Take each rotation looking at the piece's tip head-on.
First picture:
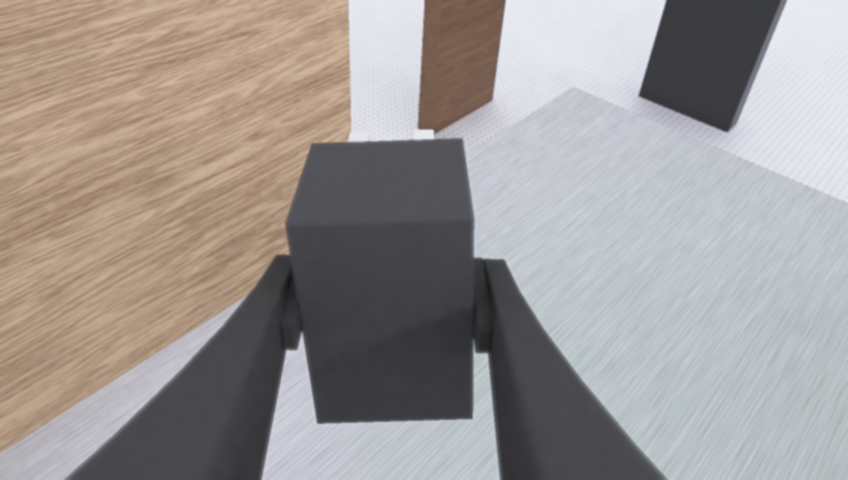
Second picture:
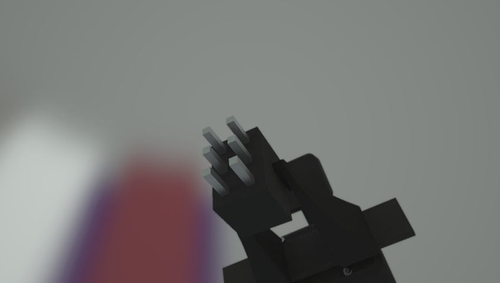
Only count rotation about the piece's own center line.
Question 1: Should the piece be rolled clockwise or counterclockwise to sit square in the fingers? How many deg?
Counterclockwise, 4 degrees
